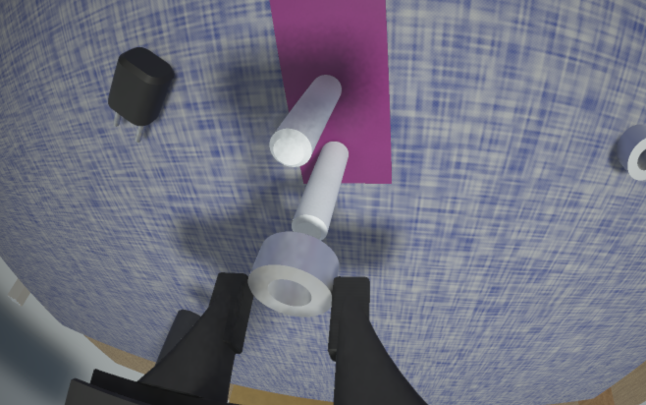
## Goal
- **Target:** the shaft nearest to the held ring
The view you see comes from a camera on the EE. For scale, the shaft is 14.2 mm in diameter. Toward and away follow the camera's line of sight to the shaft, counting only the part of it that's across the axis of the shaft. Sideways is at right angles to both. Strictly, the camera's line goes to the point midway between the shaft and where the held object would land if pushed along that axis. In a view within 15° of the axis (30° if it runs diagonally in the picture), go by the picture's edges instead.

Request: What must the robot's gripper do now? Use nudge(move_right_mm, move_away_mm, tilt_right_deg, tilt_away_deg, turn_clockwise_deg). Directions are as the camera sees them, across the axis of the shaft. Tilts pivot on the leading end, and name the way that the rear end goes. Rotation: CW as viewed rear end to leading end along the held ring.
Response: nudge(-0.1, -0.2, 0, 0, 0)
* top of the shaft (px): (308, 232)
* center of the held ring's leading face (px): (299, 260)
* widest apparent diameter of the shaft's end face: 27 px
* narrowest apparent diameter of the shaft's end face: 18 px
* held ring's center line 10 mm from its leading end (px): (292, 283)
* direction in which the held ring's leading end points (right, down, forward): [0.09, -0.69, 0.72]
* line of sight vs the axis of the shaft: 47°
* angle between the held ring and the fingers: 7°
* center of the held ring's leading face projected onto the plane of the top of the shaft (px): (308, 233)
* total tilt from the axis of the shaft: 0°
